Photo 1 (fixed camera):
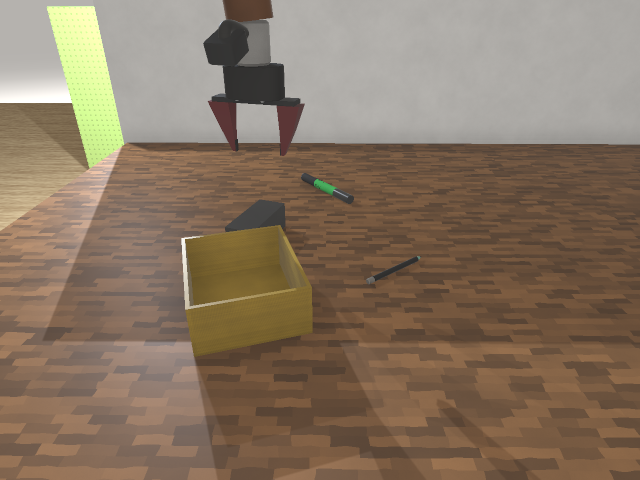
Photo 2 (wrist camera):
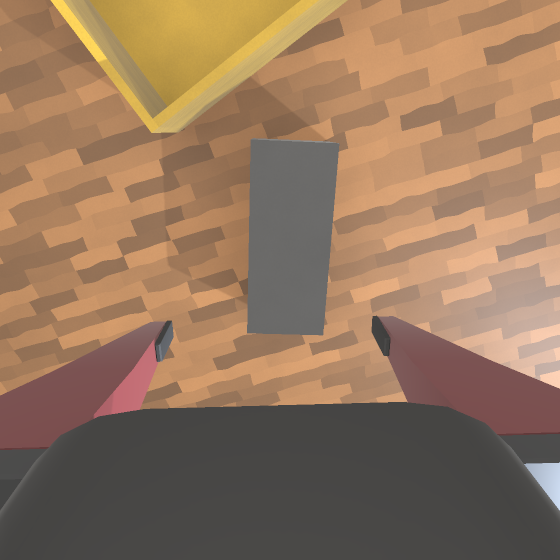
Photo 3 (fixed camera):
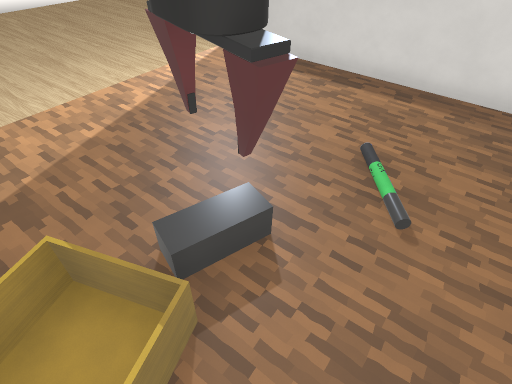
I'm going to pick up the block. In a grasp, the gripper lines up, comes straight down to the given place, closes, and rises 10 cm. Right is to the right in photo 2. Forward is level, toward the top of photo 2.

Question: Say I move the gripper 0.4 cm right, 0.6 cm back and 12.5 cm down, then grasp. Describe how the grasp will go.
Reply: It's held firmly, and lifts cleanly.

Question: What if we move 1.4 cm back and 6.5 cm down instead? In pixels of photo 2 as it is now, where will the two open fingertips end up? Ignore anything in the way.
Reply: (205, 293) and (337, 290)

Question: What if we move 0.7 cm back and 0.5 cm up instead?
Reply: (171, 357) and (373, 352)
